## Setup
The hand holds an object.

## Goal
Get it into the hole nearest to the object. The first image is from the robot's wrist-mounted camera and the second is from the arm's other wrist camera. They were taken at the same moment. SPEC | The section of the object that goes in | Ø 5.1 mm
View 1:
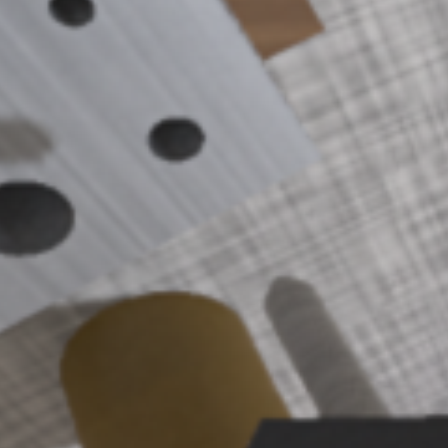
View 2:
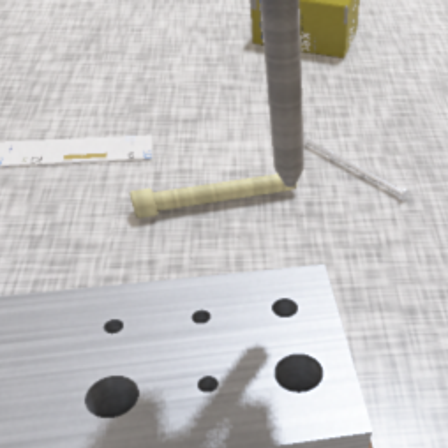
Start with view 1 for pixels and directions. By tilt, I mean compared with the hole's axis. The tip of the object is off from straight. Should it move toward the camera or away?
toward

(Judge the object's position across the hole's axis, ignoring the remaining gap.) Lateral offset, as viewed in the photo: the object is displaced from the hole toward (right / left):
Right

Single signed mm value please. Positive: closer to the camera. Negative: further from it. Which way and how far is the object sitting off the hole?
-1.2

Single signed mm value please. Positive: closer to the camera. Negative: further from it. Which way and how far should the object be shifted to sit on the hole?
1.2
